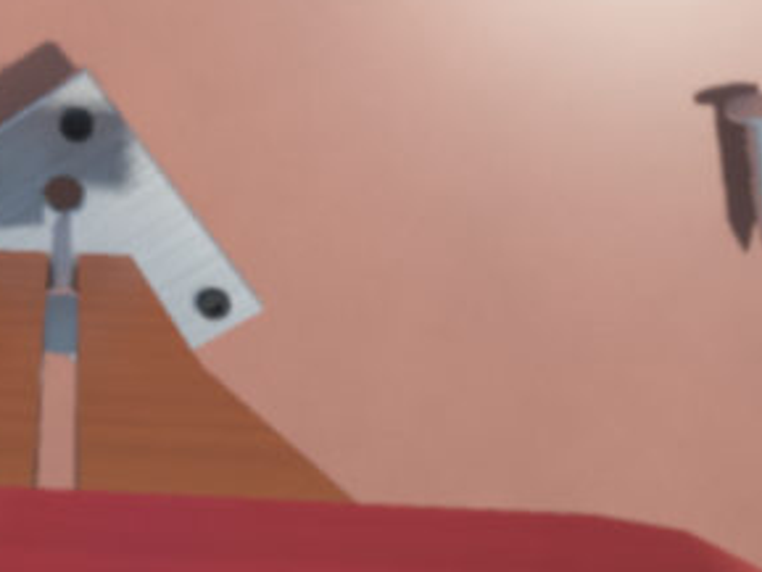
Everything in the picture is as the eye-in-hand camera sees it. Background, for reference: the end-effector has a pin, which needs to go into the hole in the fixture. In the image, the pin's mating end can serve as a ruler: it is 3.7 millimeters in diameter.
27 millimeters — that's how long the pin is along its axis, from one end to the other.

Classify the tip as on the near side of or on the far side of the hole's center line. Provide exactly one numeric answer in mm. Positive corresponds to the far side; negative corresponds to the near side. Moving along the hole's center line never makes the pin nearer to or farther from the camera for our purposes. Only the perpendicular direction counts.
+0.6

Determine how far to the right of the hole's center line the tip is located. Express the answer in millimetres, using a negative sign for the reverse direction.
+0.4

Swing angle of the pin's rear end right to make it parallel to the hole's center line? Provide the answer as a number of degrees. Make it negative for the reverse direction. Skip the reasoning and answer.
0
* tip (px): (65, 210)
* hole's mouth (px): (62, 196)
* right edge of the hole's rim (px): (83, 197)
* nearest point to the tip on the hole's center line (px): (62, 206)
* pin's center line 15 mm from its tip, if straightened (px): (63, 267)
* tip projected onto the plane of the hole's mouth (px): (65, 200)
